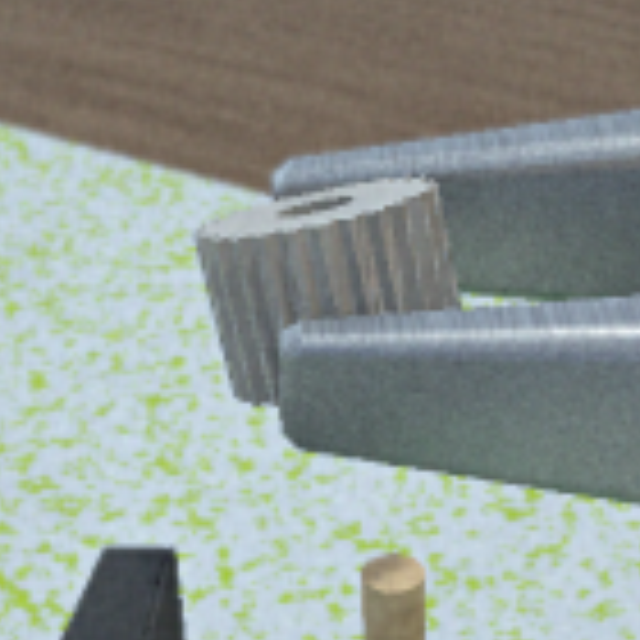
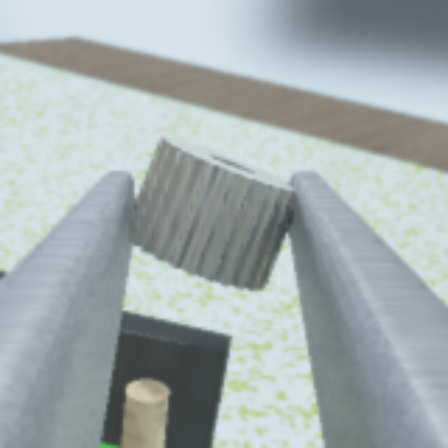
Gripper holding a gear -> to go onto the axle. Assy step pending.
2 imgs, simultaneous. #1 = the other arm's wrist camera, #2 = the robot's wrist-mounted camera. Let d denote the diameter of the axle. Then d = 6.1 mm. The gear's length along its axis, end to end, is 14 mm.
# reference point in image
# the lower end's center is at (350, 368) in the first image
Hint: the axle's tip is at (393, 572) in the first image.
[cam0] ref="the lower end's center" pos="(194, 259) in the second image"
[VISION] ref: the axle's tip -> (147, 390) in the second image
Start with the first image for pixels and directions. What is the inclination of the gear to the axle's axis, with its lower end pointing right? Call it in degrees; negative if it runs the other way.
+10

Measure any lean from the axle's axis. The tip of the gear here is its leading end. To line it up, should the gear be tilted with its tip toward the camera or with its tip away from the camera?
Tilt it 15° with its tip away from the camera.

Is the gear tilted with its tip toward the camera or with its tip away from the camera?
It's tilted 15° with its tip toward the camera.

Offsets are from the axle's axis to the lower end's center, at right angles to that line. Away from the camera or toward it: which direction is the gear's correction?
Toward the camera.

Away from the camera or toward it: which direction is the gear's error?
Away from the camera.

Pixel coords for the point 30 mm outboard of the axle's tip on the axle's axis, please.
(387, 280)

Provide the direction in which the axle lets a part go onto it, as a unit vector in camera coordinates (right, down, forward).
[0.00, 0.80, 0.61]

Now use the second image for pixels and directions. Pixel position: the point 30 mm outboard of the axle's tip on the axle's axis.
(166, 190)

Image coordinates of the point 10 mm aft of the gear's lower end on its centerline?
(220, 193)

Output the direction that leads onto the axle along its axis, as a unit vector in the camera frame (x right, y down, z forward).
[-0.10, 0.97, 0.23]

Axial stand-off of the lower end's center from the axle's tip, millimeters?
19.3 mm

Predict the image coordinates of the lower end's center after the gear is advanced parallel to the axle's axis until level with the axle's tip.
(182, 382)

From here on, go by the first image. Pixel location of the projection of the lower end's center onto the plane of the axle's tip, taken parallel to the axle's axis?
(356, 544)

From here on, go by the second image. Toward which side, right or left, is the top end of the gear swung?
right

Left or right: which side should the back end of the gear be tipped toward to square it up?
Left
